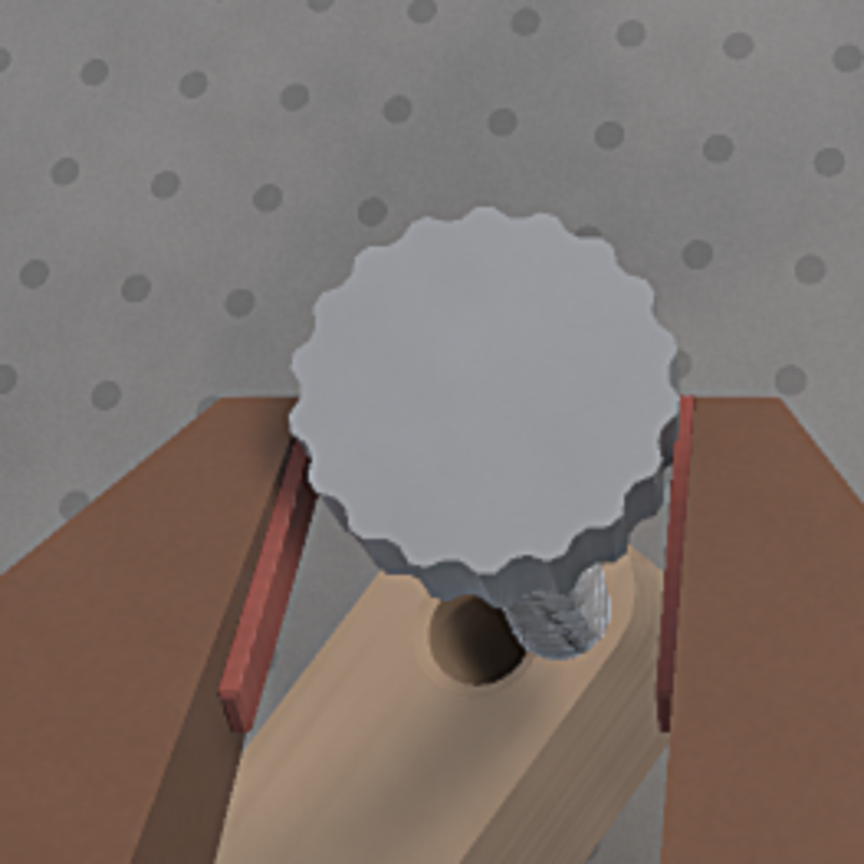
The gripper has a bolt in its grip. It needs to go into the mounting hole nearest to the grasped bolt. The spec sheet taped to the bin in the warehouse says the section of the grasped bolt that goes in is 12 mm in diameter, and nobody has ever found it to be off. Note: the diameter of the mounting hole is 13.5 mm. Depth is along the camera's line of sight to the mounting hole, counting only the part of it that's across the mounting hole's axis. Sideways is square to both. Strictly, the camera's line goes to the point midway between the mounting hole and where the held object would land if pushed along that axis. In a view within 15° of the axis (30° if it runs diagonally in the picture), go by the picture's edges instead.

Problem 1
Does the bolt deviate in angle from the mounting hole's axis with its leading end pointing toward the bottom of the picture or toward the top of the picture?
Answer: Down
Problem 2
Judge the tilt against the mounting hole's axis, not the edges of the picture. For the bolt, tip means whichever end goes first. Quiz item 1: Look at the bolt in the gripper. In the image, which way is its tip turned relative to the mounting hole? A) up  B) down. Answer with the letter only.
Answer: B
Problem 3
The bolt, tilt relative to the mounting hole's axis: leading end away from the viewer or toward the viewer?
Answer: Away
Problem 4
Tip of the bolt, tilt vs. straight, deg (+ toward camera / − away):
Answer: -6°
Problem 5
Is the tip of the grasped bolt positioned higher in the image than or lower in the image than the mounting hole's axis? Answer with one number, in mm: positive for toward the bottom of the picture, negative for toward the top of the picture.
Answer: -6.2
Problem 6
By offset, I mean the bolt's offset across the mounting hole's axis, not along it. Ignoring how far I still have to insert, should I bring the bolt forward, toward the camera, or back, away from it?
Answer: I should bring it back.
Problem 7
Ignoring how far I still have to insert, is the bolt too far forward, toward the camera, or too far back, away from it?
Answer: It's too far forward.
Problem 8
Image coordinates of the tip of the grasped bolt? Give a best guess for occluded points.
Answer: x=560, y=612
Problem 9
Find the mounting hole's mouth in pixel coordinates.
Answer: x=477, y=630
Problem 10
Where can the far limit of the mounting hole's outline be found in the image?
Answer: x=431, y=608
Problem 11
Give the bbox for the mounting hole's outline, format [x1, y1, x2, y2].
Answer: [424, 576, 529, 684]
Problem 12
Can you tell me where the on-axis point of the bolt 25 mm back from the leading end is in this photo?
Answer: x=544, y=561
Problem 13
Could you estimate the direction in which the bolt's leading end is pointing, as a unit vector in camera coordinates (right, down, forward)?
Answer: [-0.06, 0.36, 0.93]
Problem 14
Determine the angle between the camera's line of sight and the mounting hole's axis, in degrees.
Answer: 18°
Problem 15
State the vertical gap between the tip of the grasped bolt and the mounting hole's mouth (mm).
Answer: 13.1 mm
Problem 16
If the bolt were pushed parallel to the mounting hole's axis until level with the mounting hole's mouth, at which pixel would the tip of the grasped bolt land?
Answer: x=584, y=625
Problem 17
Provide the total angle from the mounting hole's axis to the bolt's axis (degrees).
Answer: 10°
